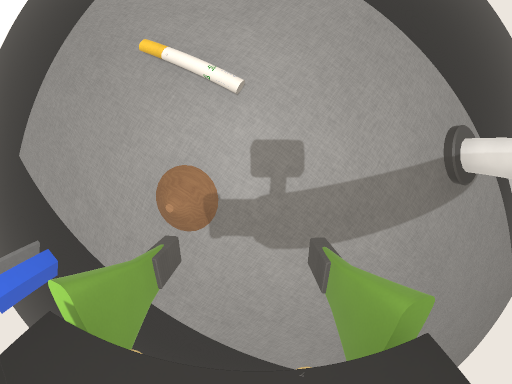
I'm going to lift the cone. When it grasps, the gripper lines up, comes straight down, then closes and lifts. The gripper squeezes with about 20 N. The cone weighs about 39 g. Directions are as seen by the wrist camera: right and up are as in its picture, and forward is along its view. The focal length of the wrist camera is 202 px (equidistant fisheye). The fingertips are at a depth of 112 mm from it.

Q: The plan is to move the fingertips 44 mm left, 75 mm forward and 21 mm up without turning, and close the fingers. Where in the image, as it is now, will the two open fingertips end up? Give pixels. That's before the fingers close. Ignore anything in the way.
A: (166, 205) and (242, 206)

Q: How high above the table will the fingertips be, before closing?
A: 20 mm

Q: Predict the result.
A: A finger hits the cone on the way in.

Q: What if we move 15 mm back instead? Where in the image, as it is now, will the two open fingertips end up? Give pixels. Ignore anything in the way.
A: (170, 257) and (316, 259)

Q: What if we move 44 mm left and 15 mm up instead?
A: (121, 221) and (232, 227)

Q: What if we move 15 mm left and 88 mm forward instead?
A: (197, 225) and (271, 226)

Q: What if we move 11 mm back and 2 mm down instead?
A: (173, 258) and (313, 261)

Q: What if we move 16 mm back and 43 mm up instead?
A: (166, 174) and (317, 173)

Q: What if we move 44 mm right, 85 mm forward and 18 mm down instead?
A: (254, 245) and (327, 243)

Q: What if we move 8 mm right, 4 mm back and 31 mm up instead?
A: (189, 198) and (326, 198)

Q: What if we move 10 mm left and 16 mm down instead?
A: (167, 272) and (290, 277)
